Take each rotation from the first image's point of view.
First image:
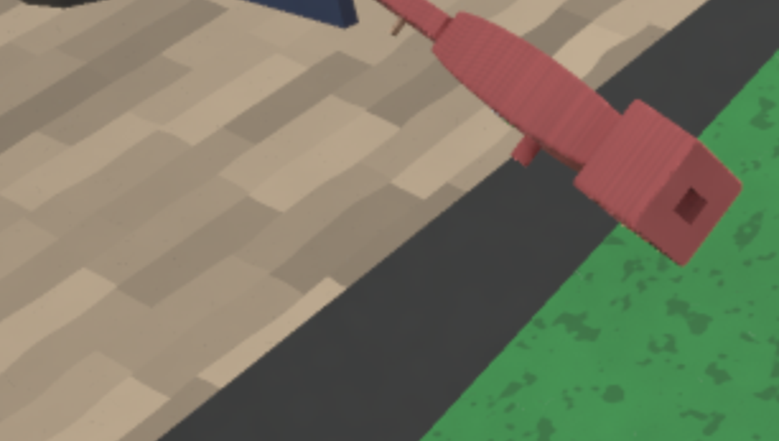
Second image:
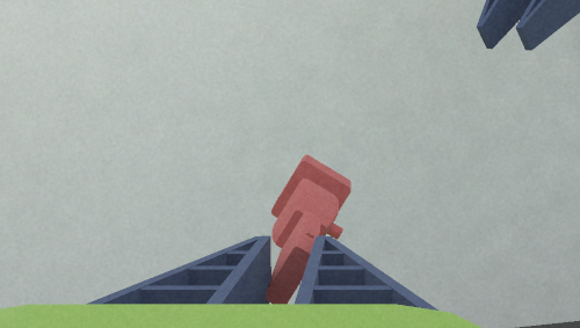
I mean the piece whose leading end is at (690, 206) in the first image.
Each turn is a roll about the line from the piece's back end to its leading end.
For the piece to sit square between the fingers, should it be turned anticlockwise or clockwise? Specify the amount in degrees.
Clockwise, 31.6°
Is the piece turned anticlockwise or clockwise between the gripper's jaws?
Anticlockwise
